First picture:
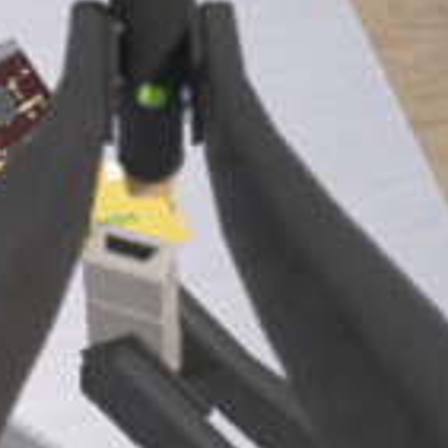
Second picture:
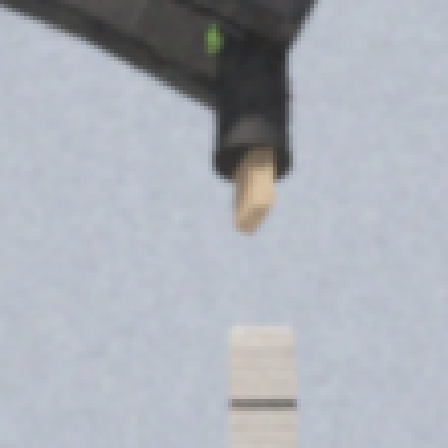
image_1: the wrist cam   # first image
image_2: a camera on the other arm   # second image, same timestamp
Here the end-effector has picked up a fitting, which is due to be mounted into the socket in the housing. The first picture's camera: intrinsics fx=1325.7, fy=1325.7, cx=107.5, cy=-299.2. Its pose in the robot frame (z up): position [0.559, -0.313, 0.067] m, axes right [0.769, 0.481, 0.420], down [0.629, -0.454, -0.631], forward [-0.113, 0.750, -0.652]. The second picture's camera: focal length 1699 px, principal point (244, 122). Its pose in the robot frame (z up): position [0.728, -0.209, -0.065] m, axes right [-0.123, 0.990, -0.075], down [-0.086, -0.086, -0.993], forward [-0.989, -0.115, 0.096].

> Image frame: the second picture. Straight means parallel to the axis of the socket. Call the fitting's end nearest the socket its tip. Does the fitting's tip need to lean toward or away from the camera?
It needs to lean toward the camera.
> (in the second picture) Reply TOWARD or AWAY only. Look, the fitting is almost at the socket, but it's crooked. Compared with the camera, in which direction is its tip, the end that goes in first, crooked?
AWAY
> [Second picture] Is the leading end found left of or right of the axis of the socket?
Left
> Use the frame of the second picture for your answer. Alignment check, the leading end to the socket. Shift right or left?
Right
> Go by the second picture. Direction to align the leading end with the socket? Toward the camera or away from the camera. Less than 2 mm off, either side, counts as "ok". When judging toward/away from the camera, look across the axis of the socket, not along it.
Away
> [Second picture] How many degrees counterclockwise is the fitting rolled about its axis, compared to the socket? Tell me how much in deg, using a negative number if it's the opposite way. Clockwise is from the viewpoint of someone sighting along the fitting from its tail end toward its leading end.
19
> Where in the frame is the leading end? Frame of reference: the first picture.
(149, 191)
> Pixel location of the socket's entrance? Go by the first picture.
(129, 248)
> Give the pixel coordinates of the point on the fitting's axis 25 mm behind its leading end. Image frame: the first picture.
(153, 22)
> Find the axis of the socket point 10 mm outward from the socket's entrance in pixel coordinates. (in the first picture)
(125, 188)
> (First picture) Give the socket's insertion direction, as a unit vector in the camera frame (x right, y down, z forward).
[0.04, 0.87, 0.50]
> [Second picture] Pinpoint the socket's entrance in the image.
(262, 354)
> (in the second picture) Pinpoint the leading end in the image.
(252, 219)
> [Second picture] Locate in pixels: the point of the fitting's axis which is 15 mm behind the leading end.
(252, 80)
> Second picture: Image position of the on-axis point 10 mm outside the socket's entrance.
(261, 255)
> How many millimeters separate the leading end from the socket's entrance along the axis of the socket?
11.7 mm
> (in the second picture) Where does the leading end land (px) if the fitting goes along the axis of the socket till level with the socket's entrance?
(253, 336)
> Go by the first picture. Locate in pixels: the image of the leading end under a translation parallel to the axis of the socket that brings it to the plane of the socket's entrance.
(152, 261)
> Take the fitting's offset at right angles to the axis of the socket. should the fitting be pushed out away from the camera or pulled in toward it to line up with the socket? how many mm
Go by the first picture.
pushed out away from the camera, 1.9 mm
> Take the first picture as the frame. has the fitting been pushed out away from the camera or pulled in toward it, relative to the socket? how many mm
pulled in toward the camera, 1.9 mm
